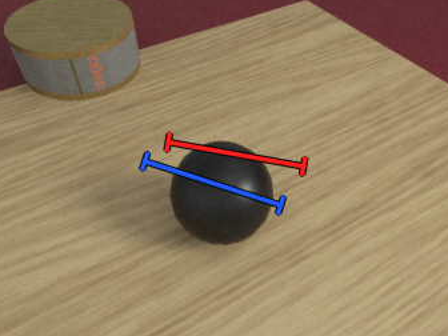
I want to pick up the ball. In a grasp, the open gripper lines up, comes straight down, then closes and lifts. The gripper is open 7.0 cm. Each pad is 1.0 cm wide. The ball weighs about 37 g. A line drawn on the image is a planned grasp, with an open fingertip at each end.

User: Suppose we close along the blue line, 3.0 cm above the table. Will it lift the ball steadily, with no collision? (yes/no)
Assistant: yes
